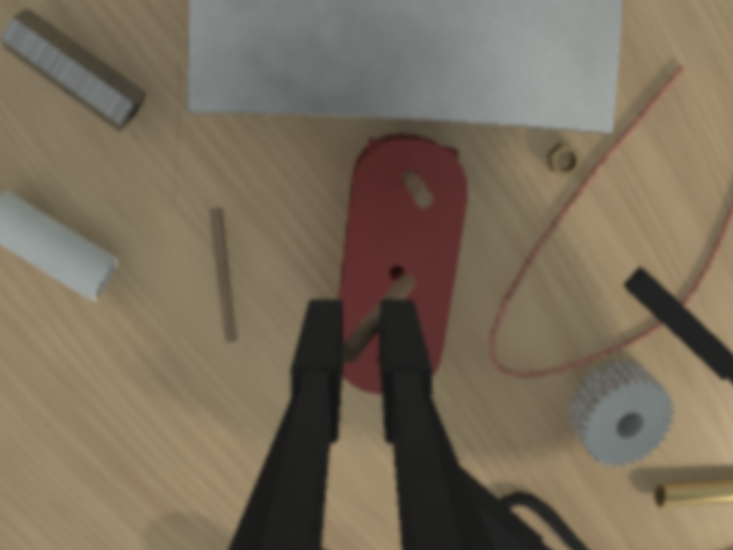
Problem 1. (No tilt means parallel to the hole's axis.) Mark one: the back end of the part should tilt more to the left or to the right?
right
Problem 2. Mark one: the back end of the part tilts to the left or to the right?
left
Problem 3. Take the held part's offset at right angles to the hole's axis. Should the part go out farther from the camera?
Yes
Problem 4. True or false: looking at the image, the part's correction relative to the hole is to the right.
False
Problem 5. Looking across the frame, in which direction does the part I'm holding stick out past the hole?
To the right.
